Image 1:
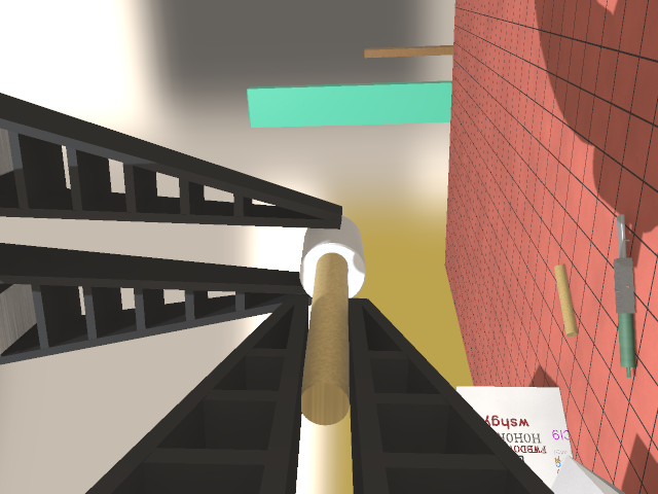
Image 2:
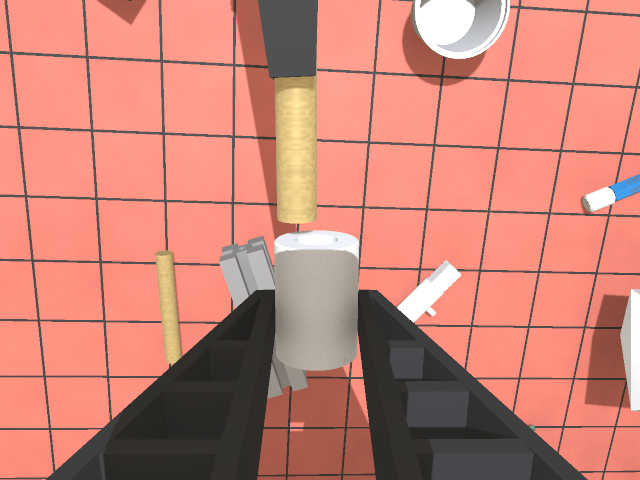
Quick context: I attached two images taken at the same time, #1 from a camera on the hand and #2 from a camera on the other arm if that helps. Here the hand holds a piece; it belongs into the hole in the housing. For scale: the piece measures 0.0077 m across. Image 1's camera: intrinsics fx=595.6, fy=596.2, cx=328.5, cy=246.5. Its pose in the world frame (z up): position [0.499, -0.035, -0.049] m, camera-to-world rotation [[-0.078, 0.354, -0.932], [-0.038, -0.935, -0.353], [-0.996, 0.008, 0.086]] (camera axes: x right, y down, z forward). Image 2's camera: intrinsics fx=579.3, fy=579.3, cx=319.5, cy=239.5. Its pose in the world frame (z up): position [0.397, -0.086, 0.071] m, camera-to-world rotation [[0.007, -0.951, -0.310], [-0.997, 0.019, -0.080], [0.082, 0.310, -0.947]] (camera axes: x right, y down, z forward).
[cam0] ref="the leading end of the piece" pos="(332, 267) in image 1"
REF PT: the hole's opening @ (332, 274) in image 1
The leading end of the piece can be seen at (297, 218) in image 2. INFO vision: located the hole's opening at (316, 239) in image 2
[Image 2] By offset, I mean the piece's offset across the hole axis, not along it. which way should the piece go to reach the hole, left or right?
right

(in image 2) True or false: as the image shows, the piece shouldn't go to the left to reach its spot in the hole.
True

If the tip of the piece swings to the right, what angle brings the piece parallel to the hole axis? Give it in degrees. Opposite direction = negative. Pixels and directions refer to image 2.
0.0

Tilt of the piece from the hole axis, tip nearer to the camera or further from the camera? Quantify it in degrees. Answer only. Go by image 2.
1.0° further
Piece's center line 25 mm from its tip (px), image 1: (329, 314)
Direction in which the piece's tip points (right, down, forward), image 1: [0.03, -0.35, 0.94]
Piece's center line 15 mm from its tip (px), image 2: (296, 141)
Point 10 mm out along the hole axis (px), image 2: (316, 189)
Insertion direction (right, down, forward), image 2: [0.00, 0.97, 0.24]
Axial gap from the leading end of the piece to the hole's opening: 4 mm
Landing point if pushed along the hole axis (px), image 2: (297, 239)
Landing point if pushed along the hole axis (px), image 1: (332, 260)

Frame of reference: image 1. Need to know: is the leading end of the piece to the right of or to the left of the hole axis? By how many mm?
0 mm
